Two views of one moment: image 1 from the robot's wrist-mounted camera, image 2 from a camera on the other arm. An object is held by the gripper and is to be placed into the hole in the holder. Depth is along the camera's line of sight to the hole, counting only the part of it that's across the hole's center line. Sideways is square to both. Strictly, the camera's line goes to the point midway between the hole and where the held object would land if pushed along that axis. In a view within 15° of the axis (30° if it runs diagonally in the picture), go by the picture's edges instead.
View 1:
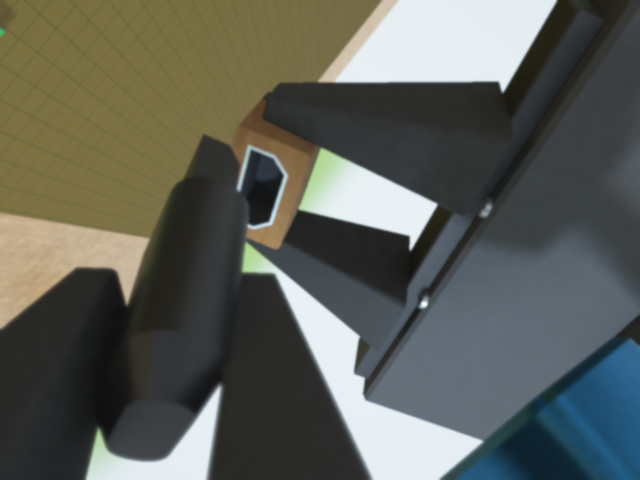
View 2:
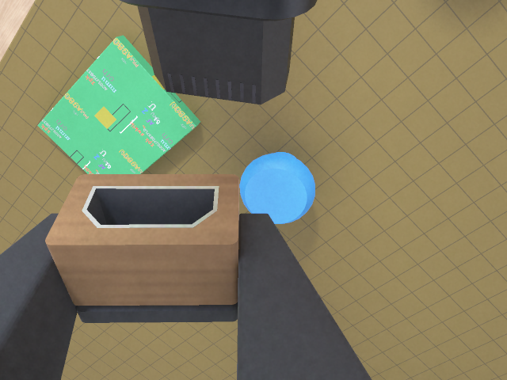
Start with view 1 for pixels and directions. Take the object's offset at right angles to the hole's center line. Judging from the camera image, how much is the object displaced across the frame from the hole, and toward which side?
11 mm toward the left
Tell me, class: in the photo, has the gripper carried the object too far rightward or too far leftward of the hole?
It has carried it too far leftward.
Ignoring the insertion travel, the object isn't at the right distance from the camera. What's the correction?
Move it farther from the camera.
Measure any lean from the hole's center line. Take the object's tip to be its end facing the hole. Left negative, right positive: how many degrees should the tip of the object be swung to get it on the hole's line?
16°
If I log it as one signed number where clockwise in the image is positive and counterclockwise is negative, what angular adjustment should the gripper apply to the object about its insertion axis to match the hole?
-12°
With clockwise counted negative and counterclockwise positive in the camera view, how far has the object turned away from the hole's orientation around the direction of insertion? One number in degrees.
-12°
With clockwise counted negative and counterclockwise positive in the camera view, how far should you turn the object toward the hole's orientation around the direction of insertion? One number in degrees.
+12°
